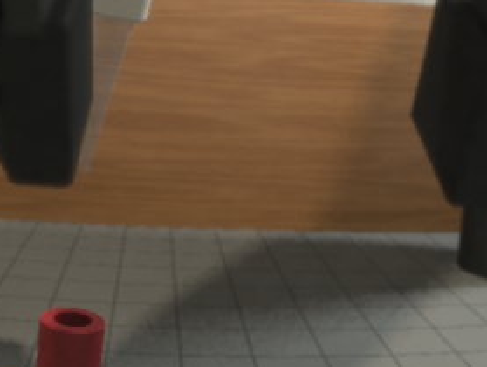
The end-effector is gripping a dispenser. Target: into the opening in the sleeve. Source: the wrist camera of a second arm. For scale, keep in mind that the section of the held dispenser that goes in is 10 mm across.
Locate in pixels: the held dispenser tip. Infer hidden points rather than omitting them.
(82, 172)
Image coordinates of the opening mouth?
(72, 319)
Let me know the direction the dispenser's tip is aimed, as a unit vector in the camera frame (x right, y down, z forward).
[-0.21, 0.94, 0.26]
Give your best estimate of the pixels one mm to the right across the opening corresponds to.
3.7
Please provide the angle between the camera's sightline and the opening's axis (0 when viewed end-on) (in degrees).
68°
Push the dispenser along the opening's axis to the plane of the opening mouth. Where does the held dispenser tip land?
(69, 315)
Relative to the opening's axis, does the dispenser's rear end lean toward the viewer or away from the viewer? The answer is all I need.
toward
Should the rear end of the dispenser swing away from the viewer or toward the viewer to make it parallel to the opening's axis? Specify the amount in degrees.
away, 9°
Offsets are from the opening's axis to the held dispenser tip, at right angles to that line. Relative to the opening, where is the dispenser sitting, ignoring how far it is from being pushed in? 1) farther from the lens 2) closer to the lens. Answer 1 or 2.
1
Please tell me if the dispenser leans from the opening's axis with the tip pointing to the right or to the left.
left
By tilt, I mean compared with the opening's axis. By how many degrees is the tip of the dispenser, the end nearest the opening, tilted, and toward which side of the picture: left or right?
5° to the left
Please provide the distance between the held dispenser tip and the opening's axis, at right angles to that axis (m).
0.003 m
